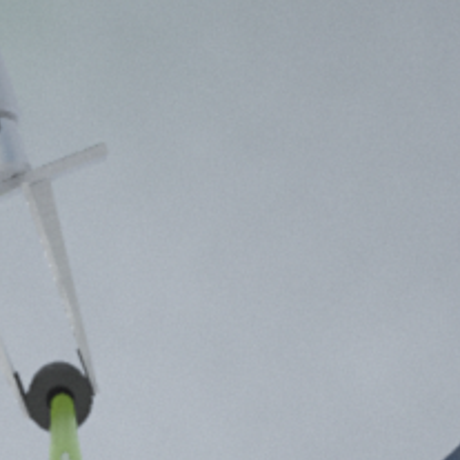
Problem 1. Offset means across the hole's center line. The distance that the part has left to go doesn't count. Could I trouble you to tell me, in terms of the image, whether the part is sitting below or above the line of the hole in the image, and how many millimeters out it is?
Below, 3 mm
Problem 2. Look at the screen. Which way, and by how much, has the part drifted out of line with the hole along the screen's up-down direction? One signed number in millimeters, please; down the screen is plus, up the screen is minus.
+3 mm
